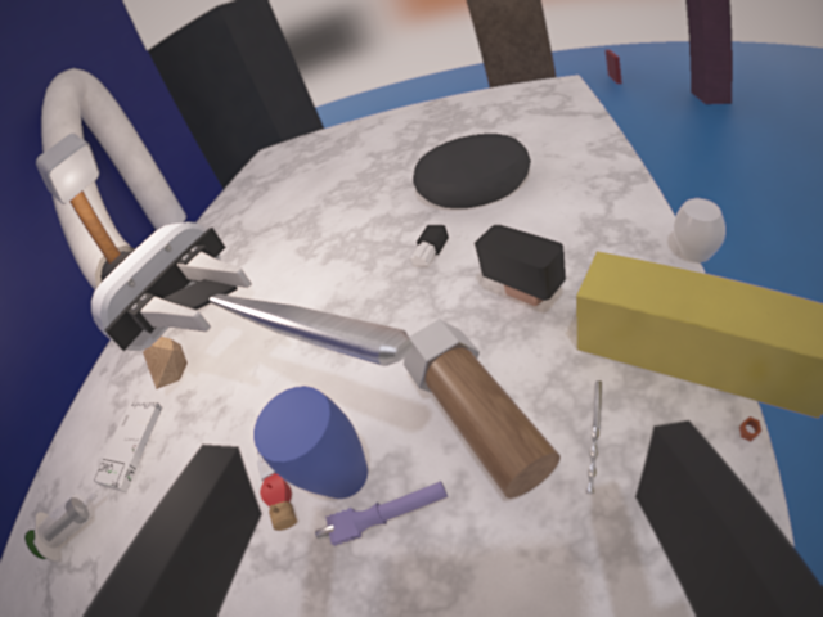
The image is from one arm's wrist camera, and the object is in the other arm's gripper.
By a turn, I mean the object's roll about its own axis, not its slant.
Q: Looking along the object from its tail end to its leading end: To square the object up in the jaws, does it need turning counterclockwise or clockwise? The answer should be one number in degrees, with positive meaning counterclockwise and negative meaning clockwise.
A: -19
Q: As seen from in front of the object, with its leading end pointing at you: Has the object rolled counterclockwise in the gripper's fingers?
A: no
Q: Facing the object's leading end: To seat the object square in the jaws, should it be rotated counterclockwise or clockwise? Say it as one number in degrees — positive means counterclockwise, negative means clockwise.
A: 19
